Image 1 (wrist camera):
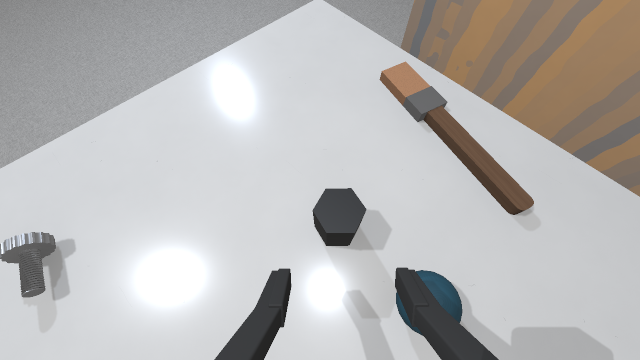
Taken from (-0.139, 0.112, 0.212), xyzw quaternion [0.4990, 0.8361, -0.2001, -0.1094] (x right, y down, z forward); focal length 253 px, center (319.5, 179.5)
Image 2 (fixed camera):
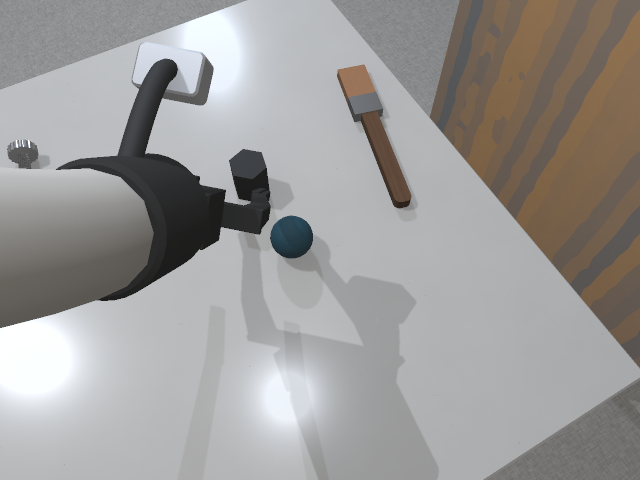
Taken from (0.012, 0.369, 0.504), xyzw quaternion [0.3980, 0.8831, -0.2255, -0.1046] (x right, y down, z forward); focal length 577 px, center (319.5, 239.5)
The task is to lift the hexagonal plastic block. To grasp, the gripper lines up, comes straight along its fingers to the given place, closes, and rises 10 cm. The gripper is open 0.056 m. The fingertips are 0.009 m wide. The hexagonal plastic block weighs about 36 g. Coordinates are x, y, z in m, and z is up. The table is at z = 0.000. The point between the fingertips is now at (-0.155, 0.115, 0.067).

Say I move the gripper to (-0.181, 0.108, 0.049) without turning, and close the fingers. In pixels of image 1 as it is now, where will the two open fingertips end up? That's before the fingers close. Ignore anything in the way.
(305, 237) and (392, 236)

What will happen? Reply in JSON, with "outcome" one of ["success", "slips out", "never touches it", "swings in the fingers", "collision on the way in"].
{"outcome": "never touches it"}

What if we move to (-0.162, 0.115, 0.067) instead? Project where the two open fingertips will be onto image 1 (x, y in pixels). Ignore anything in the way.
(297, 266) and (399, 265)

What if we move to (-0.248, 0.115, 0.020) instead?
(354, 180) and (421, 179)

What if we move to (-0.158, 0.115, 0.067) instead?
(294, 272) and (397, 271)

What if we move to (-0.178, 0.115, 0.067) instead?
(311, 240) and (410, 239)

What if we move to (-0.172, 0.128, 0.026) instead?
(326, 270) and (406, 269)

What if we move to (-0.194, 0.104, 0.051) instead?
(310, 216) and (395, 215)

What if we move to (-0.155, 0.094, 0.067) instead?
(258, 258) and (359, 257)
